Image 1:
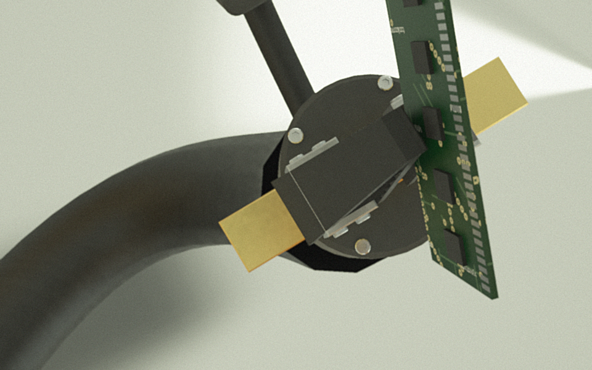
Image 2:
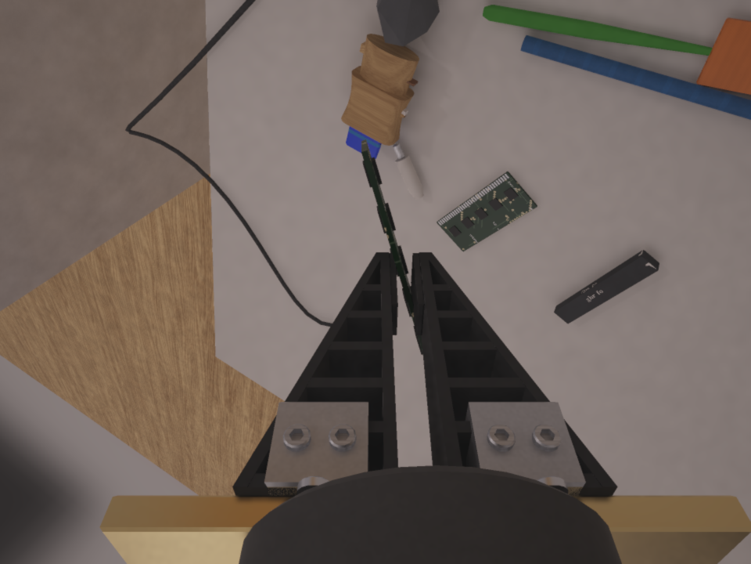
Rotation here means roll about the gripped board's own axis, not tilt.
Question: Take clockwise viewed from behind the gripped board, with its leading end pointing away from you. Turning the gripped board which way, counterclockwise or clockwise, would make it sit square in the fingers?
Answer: clockwise

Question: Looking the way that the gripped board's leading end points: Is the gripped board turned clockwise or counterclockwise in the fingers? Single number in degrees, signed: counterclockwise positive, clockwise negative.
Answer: 17

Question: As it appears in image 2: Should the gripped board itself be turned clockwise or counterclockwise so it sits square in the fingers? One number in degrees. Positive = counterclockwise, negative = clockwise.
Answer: -17

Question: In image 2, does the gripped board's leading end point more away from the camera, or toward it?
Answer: away

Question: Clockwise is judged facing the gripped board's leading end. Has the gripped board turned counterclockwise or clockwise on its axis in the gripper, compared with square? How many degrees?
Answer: clockwise, 17 degrees
